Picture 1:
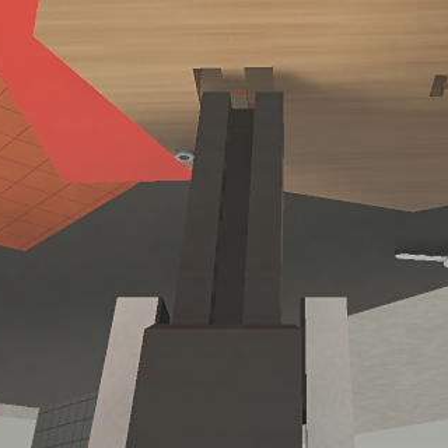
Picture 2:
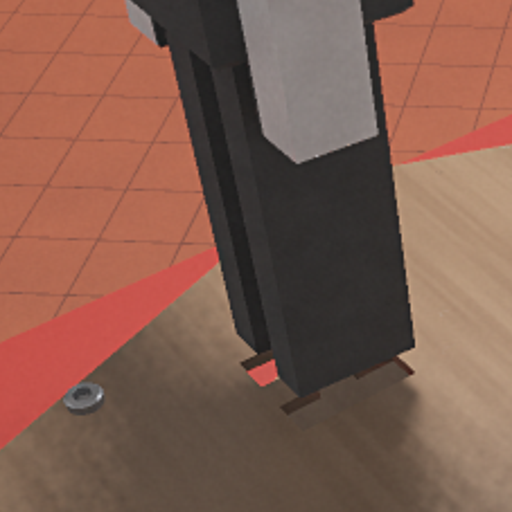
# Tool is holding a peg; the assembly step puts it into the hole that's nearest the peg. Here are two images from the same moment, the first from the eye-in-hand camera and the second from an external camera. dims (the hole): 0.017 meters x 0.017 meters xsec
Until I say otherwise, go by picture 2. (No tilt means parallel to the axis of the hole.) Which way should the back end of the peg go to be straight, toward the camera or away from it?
Toward the camera, by 3°.

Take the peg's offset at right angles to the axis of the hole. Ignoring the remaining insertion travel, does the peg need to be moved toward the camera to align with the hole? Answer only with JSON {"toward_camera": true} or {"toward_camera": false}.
{"toward_camera": false}

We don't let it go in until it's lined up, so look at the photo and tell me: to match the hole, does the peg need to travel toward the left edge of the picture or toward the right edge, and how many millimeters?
Toward the left edge, 0.7 mm

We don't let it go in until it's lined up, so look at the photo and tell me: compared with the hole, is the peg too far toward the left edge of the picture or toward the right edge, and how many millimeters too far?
Toward the right edge, 0.7 mm

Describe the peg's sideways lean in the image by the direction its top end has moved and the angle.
Right, 3°
